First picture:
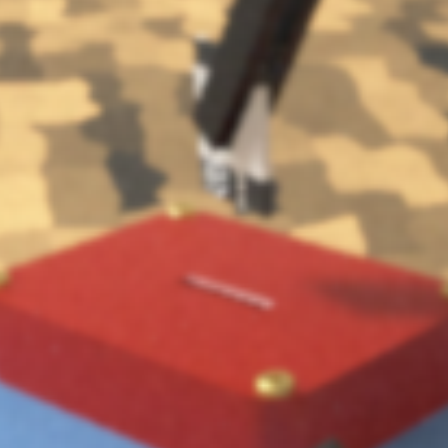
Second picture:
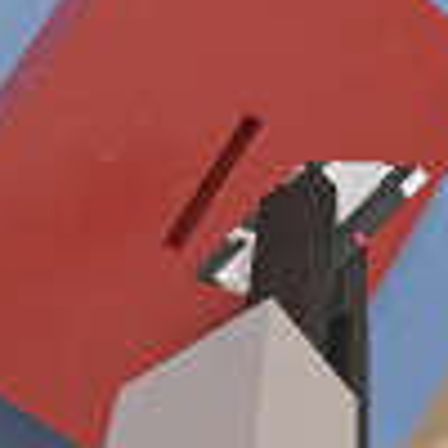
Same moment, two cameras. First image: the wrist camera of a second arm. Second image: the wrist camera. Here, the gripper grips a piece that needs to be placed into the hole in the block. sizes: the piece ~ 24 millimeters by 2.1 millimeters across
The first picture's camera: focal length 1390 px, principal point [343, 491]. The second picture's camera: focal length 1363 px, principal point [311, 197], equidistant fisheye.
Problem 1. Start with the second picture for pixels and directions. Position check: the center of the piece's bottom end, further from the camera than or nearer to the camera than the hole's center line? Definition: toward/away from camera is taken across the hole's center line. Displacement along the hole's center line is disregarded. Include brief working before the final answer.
The second picture: leading end at [254, 220], hole at [214, 183]
The first picture: leading end at [236, 203], hole at [223, 292]
Let g be the gap along the axis, d the offset away from the second picture's camera, and s the offset downward in the second picture
s ≈ 4.8 mm
In the second picture it looks 6.2 mm out along the axis: 0.39 g + 0.92 d - 0.03 s = 6.2
In the first picture it looks 18.2 mm out along the axis: 0.92 g + 0.36 d - 0.12 s = 18.2
Solving: g = 21.2 mm, d = -2.1 mm
Answer: nearer
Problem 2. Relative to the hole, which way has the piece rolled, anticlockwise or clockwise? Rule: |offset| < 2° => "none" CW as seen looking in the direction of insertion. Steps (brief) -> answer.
Across its leading end, its midline runs from [196, 277] to [309, 165]
Matched to the hole, that would run from [210, 289] to [296, 152]
So it's rolled about 14° clockwise
Answer: clockwise
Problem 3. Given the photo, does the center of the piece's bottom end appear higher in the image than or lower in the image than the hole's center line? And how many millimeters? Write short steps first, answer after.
Leading end at [254, 220], hole at [214, 183]
Gap along the axis ≈ 21.1 mm
Pushed straight in, it lands at [198, 211]
Its miss has a component of 30.2 px toward the bottom of the picture
Scale that way ≈ 6.28 px/mm
Offset = 30.2 / 6.28 = 4.8 mm
Answer: lower, 4.8 mm
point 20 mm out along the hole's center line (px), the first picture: [217, 204]
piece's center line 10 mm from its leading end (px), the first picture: [234, 156]
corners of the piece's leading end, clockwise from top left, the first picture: [202, 189], [210, 188], [273, 217], [264, 219]
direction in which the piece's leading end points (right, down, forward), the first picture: [0.01, 0.86, 0.51]
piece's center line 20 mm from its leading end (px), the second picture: [317, 229]
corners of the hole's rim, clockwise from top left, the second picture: [248, 114], [262, 125], [180, 253], [165, 243]
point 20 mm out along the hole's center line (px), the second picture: [267, 188]
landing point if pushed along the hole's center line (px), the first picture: [242, 297]
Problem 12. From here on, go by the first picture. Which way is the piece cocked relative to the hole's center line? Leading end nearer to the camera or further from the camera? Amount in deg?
0°
